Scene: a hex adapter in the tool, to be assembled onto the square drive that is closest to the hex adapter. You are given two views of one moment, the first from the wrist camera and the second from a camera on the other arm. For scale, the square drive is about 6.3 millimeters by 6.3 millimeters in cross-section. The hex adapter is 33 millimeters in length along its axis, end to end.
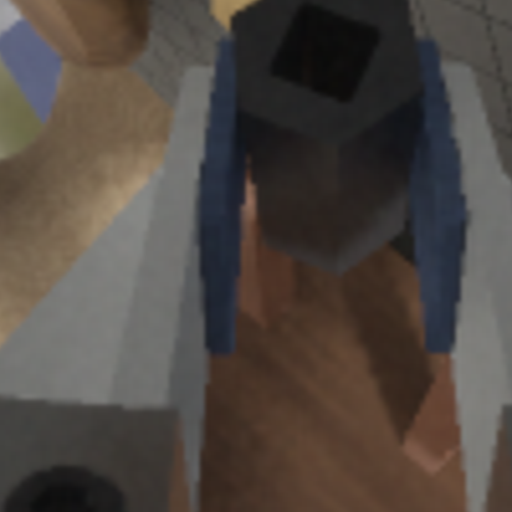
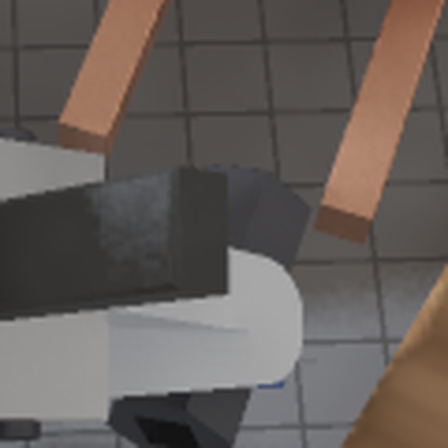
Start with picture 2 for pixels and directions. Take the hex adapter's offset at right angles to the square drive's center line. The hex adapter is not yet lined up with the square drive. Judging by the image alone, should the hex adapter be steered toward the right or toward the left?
Toward the right
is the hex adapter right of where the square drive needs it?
no
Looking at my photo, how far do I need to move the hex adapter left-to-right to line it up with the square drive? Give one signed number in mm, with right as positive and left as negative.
+11 mm
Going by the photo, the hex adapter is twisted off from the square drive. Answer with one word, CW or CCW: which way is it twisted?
CCW
